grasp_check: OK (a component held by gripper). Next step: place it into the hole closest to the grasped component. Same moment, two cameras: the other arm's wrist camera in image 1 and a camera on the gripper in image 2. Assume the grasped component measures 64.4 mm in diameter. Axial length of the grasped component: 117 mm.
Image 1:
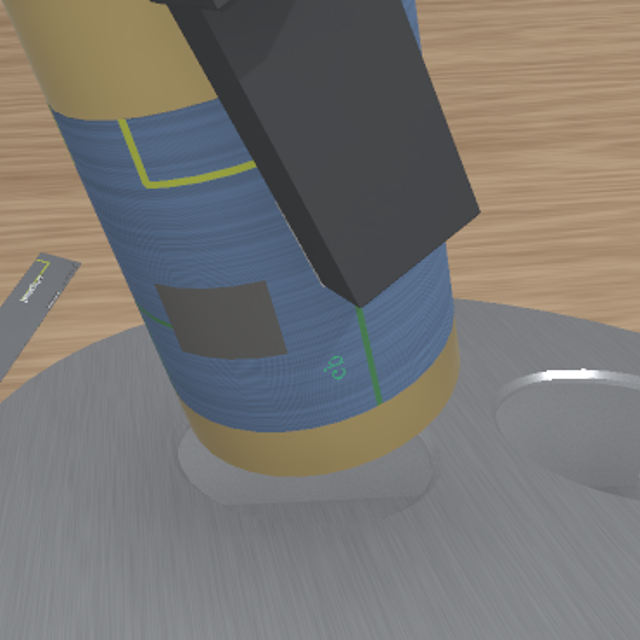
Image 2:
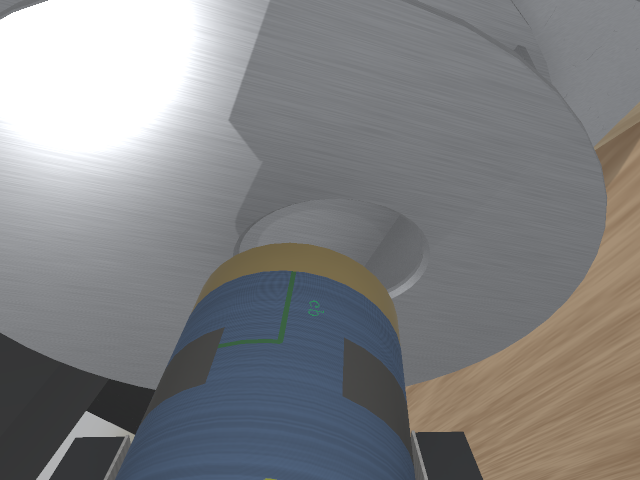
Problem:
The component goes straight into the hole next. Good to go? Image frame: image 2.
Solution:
No. Swing the component's tail end 5 degrees right and 21 degrees farther from the camera, pivoting on its leading end. Move the component 11.9 mm right and 4.7 mm farther from the camera. Then slide it straight in.
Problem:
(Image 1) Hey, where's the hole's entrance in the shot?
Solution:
[302, 444]
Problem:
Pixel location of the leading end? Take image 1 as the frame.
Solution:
[317, 379]
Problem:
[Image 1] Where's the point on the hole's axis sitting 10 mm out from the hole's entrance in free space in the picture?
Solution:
[305, 411]
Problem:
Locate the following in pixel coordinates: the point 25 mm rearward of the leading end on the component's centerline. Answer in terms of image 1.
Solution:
[293, 296]
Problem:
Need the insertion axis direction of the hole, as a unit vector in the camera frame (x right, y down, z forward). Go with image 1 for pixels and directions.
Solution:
[0.03, 0.87, 0.49]
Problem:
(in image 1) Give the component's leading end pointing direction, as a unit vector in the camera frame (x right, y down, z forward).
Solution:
[0.33, 0.70, 0.63]
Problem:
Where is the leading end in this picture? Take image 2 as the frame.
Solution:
[297, 324]
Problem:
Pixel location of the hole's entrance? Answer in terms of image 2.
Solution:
[331, 264]
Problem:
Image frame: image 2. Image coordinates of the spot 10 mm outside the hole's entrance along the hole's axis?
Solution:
[332, 288]
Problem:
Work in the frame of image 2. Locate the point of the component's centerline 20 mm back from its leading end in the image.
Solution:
[289, 370]
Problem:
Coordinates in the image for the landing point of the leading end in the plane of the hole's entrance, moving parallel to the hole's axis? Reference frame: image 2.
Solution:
[298, 257]
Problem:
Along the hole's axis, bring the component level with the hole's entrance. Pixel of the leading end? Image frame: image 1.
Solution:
[309, 470]
